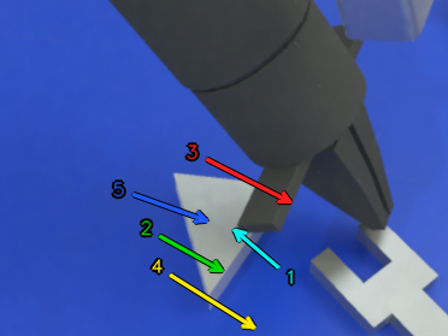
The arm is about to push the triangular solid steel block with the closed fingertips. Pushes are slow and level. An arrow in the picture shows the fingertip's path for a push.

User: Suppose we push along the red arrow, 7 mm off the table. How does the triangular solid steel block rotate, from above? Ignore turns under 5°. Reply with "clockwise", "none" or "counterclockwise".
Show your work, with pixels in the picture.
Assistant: The push goes from [207, 159] to [289, 201].
In the picture, it goes mostly right.
The center of mass is at [223, 224].
The push's line passes above the center of mass.
Pushing right, above the center of mass, turns it clockwise.
Answer: clockwise
